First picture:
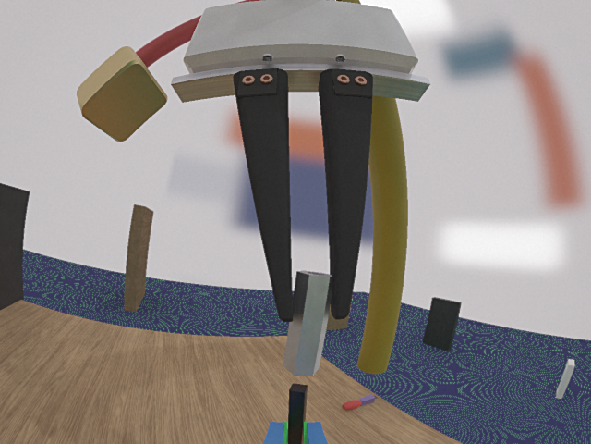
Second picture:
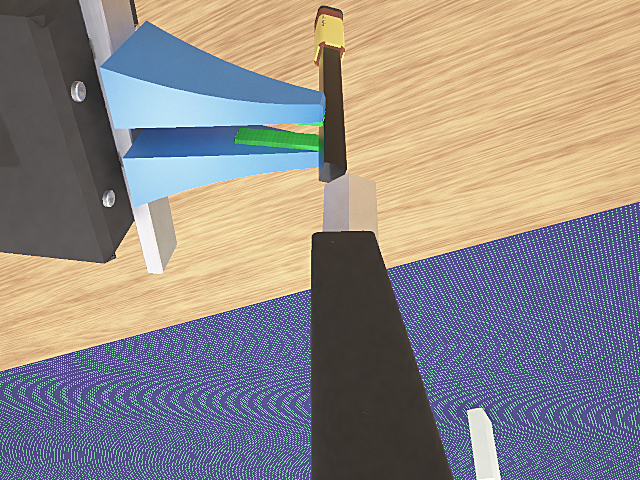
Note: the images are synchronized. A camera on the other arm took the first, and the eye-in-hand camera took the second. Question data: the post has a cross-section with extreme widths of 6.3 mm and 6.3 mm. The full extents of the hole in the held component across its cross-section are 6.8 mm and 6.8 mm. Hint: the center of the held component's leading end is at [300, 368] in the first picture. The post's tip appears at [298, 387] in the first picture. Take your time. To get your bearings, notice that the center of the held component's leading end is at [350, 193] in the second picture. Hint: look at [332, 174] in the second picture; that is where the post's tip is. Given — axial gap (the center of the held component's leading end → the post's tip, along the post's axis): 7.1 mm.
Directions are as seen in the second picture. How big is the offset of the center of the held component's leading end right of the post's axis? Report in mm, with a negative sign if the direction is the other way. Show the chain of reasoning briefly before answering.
Leading end at [350, 193], post at [332, 174]
Gap along the axis ≈ 7.1 mm
Pushed straight on, it lands at [349, 176]
Its miss has a component of 16.9 px right
Scale that way ≈ 3.77 px/mm
Offset = 16.9 / 3.77 = 4.5 mm
Answer: 4.5

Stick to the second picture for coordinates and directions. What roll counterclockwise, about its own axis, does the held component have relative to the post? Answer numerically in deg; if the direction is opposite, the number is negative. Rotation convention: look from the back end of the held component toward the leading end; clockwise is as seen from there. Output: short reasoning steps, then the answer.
Across its leading end, its midline runs from [326, 184] to [375, 201]
Matched to the post, that would run from [324, 187] to [376, 198]
So it's rolled about 10° clockwise
Answer: -10
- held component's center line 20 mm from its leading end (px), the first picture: [308, 324]
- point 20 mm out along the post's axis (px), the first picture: [300, 344]
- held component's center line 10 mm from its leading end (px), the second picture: [351, 222]
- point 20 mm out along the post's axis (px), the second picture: [334, 224]
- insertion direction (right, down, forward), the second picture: [0.00, -0.68, 0.73]
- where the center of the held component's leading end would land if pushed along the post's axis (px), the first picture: [300, 382]
